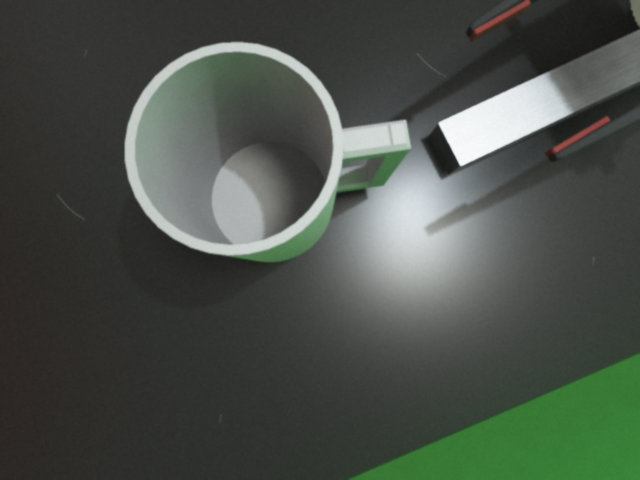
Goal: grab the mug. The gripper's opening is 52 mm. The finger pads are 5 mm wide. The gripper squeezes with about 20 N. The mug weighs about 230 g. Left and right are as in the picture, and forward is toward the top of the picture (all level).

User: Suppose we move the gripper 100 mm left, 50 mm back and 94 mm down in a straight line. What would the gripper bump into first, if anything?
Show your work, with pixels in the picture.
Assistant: Path of the gripper's tip: [510, 93] to [276, 242]
Height above the table: 87 mm to -7 mm
After 43 mm, the body of the gripper hits the solid steel bar at [587, 66].
Answer: The solid steel bar
